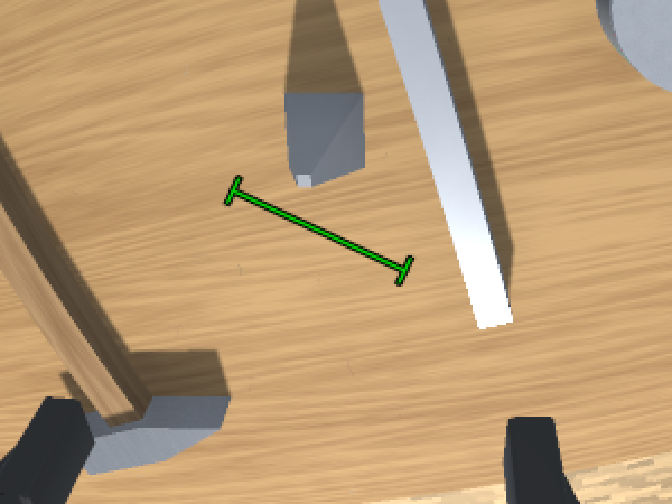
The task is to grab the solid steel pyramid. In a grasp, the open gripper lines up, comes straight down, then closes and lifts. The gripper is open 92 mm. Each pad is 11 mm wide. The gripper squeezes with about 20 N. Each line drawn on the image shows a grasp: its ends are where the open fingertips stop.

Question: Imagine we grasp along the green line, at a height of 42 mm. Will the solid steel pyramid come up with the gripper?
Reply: No.
